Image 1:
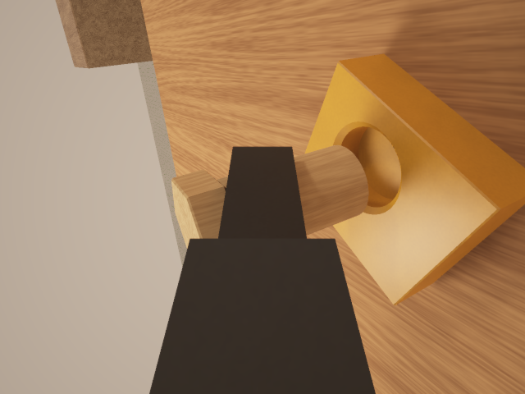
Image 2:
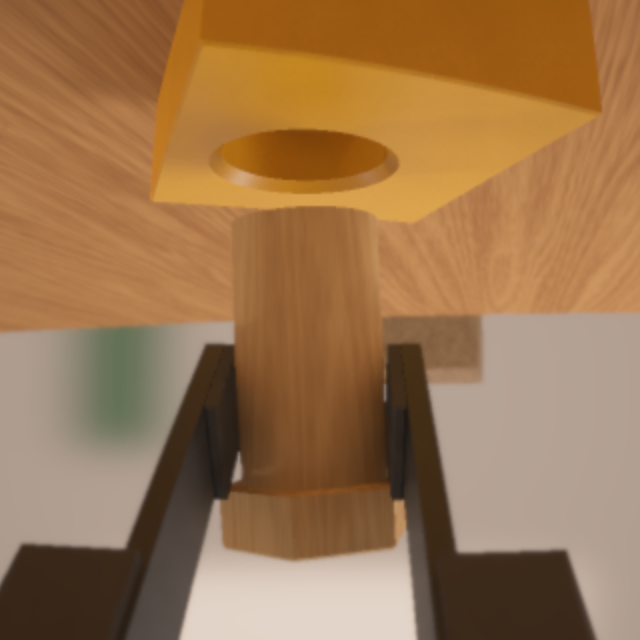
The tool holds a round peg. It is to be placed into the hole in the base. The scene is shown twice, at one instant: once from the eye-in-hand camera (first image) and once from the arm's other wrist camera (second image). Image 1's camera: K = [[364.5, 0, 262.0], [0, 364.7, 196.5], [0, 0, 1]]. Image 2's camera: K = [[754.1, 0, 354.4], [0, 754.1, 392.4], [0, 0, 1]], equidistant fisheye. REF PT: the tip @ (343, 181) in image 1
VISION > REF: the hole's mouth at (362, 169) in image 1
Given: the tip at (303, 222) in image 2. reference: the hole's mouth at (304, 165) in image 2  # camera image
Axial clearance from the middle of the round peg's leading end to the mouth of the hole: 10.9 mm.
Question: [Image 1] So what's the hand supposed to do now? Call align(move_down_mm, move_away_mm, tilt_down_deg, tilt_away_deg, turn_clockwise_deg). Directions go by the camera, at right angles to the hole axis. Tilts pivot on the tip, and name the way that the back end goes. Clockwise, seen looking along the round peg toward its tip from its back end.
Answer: align(-1.7, 1.7, 0, -5, 0)

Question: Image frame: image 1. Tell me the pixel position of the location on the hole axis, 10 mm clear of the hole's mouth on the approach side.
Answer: (340, 176)

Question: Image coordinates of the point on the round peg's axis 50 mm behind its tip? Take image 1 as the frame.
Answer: (195, 231)

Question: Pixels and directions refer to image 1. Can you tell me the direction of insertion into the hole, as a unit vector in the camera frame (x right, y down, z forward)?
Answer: [0.86, -0.28, 0.44]

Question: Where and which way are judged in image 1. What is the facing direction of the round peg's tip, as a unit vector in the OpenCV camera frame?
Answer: [0.89, -0.29, 0.36]

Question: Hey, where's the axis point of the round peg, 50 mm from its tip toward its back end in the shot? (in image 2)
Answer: (317, 528)

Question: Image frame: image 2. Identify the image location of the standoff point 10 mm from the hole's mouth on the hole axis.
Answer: (303, 221)

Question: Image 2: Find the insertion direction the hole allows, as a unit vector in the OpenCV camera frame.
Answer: [0.00, -1.00, 0.05]

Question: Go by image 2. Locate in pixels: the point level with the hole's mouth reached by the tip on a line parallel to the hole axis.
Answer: (304, 160)

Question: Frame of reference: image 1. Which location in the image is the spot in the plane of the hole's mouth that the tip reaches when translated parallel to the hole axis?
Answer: (367, 172)
